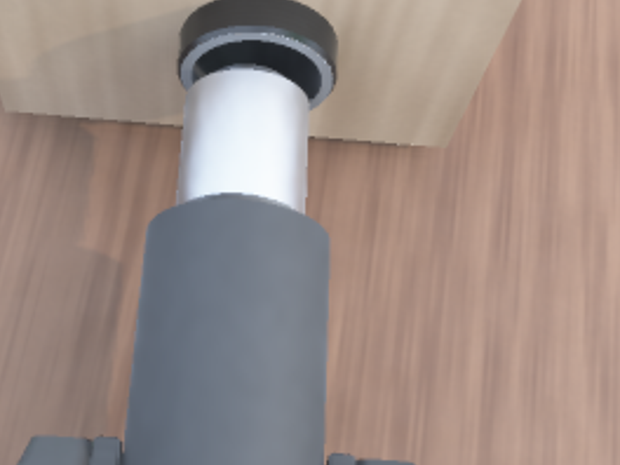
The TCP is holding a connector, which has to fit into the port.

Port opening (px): x=256, y=79
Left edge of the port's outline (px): x=191, y=75
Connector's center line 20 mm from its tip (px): x=233, y=312
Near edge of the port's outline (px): x=259, y=39
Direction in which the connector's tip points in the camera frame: [0.05, -0.93, 0.36]

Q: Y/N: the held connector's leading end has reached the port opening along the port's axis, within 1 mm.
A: Yes
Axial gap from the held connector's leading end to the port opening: 0.1 mm
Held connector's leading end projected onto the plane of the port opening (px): x=248, y=88

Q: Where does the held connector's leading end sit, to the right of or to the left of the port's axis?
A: Left

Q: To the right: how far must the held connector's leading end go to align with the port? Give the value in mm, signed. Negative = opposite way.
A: 0.6

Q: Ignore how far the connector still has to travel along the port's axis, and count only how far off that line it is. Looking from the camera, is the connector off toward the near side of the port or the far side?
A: Far side

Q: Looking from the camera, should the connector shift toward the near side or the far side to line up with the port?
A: Near side
